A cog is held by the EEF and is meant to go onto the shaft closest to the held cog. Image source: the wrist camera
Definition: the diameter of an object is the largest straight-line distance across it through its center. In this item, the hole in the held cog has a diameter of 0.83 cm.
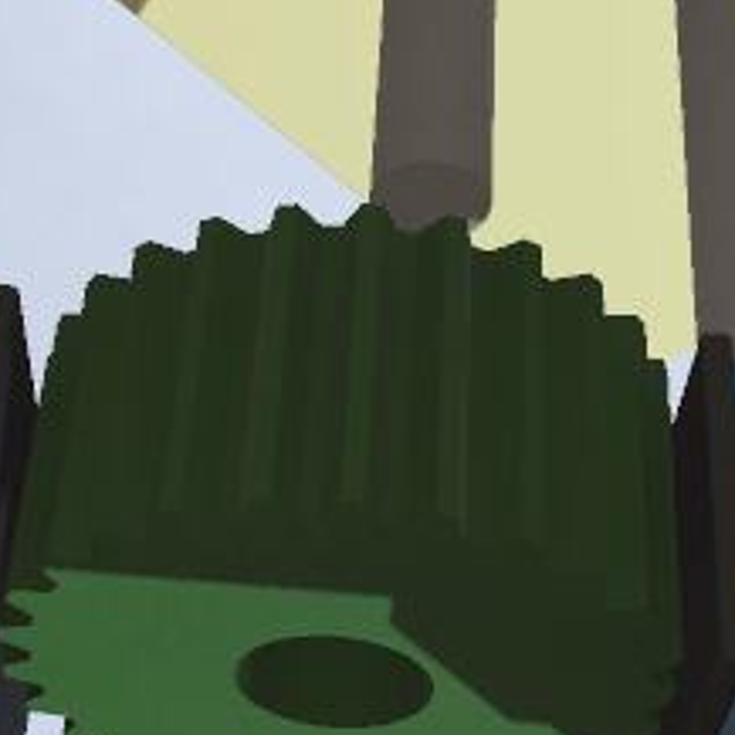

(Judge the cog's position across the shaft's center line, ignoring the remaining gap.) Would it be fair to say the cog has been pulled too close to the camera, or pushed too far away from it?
pulled

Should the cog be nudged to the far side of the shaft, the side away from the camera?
Yes

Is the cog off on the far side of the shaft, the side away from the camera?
No

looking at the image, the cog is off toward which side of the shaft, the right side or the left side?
the left side

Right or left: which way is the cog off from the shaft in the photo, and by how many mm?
Left, 3.2 mm

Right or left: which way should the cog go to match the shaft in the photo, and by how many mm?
Right, 3.2 mm
